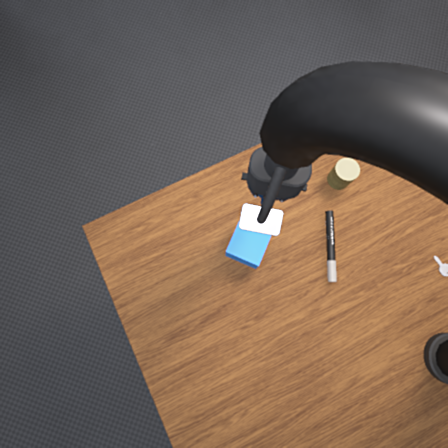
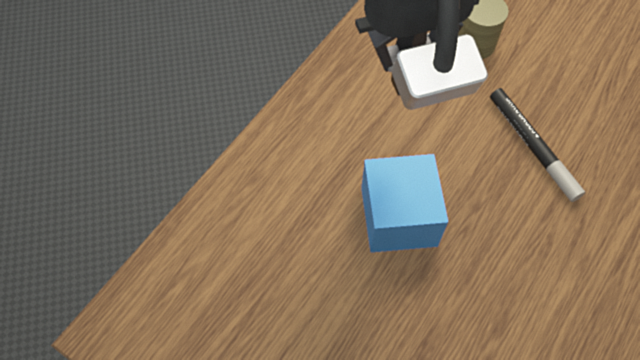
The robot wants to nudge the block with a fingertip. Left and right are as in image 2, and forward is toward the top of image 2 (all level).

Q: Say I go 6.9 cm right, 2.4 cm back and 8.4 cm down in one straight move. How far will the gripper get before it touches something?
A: All the way
